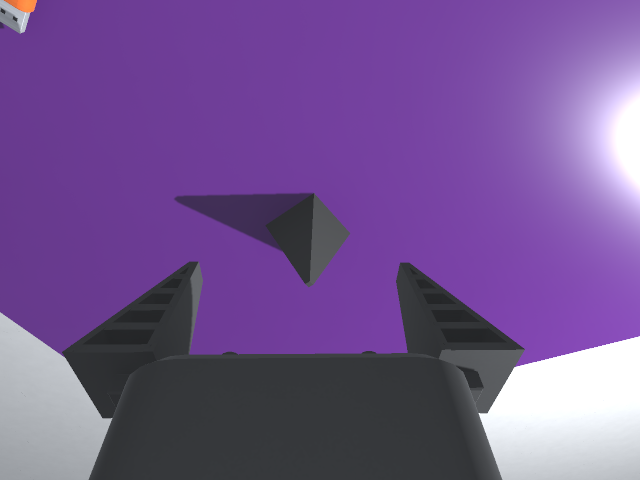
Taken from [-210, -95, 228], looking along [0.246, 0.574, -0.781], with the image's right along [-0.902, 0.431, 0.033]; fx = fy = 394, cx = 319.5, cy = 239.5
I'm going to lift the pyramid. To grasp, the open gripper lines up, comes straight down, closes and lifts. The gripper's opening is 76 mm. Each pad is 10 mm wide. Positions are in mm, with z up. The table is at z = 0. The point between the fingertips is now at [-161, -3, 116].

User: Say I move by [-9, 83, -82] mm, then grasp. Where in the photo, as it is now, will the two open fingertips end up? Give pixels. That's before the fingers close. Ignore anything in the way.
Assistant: [313, 263] and [426, 263]

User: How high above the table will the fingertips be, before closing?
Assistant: 34 mm

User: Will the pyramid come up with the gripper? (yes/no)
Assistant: no

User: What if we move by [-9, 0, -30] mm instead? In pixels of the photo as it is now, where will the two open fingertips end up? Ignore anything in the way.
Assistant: [232, 216] and [404, 218]

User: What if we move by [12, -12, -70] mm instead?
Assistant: [195, 170] and [343, 172]

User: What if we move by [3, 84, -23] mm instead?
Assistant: [297, 344] and [433, 343]
